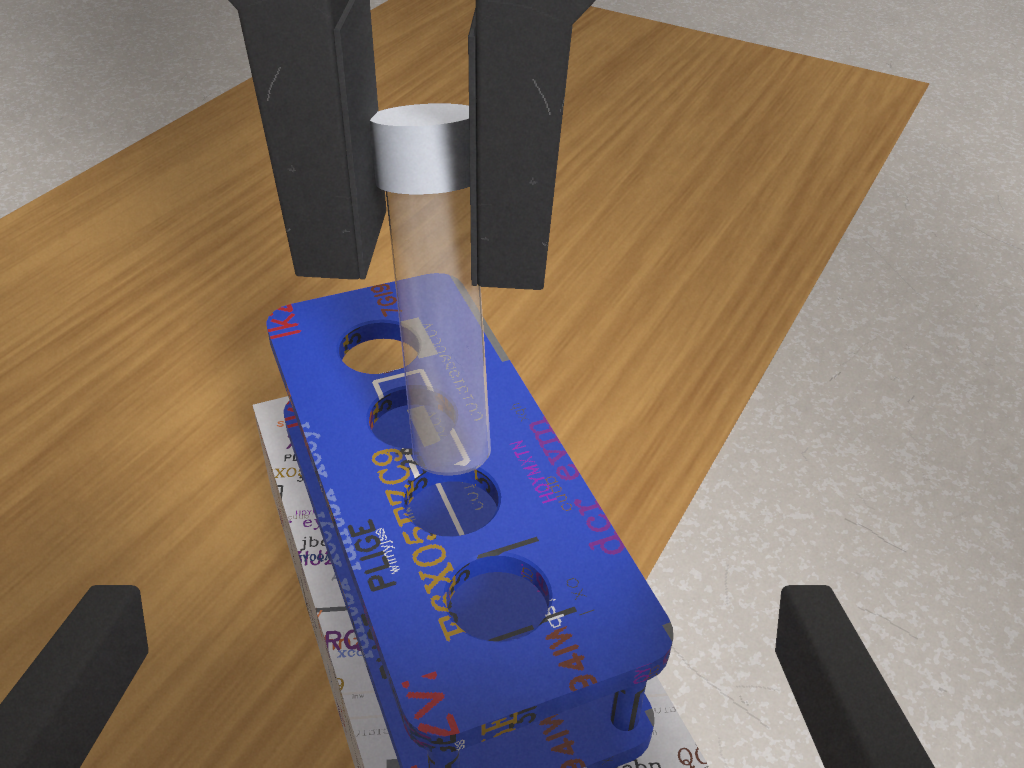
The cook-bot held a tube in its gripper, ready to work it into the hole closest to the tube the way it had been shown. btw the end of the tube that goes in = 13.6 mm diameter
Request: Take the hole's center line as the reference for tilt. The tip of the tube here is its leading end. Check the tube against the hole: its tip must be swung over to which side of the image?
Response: Left
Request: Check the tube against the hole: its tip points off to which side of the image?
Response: Right
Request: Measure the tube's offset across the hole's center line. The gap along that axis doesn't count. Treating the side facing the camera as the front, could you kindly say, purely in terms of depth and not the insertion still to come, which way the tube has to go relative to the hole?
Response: Toward the front
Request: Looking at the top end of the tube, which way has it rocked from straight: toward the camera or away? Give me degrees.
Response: Away from the camera, 15.8°
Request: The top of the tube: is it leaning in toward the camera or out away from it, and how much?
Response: Out away from the camera, 15.8 degrees
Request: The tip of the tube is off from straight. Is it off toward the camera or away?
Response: toward
